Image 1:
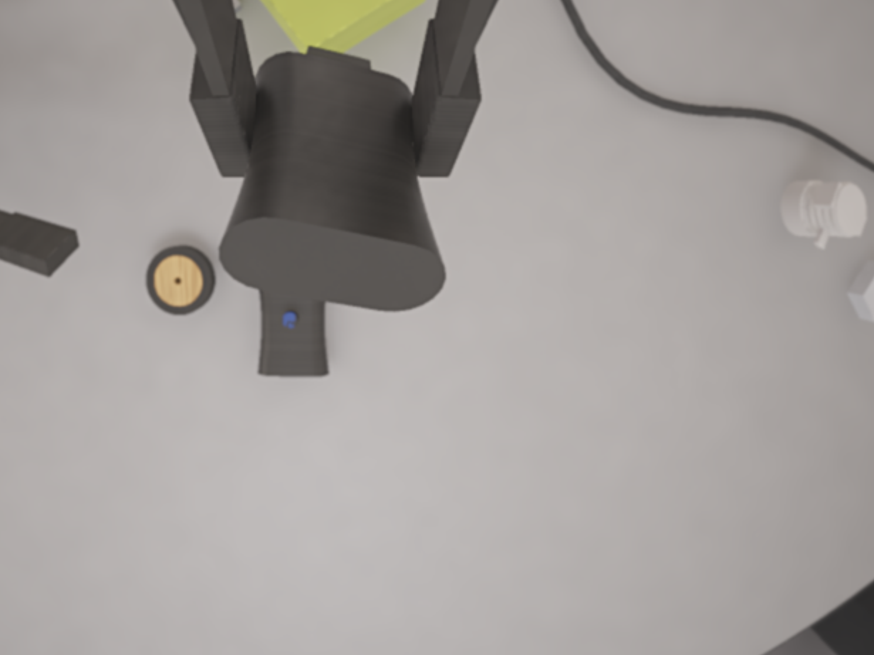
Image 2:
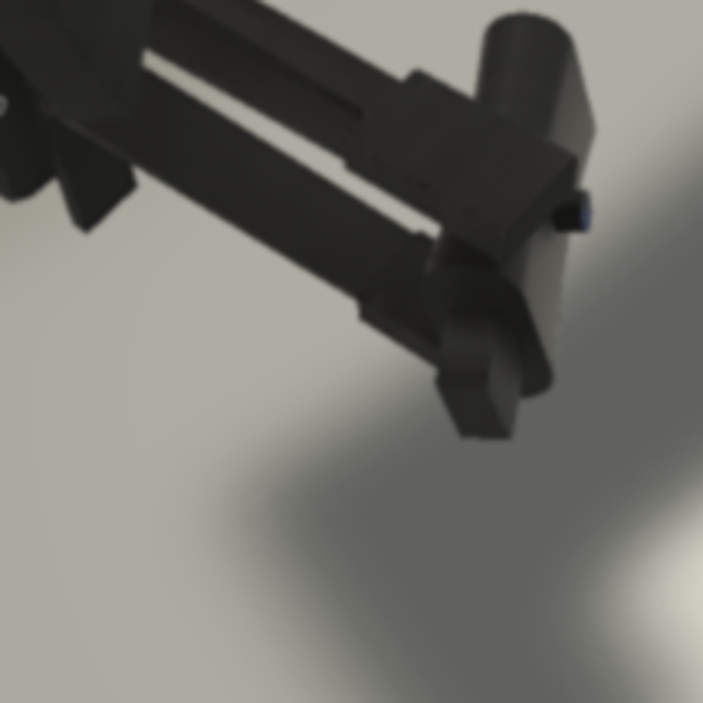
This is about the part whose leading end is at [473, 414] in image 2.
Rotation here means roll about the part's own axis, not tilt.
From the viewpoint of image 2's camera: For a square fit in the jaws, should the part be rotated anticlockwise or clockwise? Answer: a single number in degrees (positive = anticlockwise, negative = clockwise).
-15

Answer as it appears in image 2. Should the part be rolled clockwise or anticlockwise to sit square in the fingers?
clockwise

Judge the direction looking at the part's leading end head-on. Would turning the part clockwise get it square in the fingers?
yes

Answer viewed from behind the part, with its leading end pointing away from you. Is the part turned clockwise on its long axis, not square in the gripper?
yes
